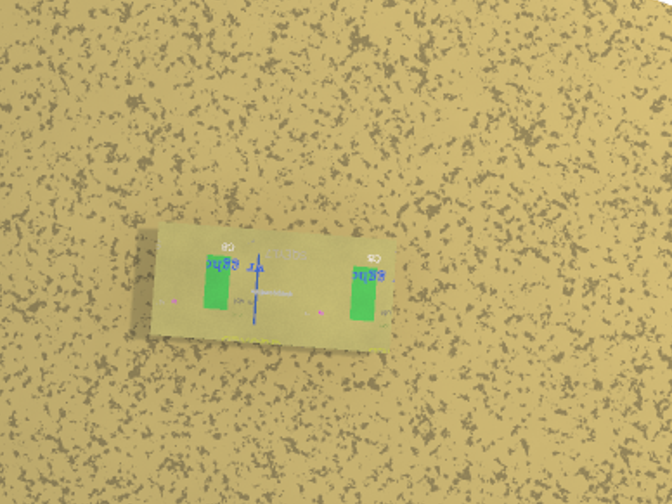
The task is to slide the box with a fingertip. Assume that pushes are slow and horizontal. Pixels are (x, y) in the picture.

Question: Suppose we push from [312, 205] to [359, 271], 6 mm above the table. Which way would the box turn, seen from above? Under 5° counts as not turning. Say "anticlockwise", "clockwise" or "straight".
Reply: clockwise
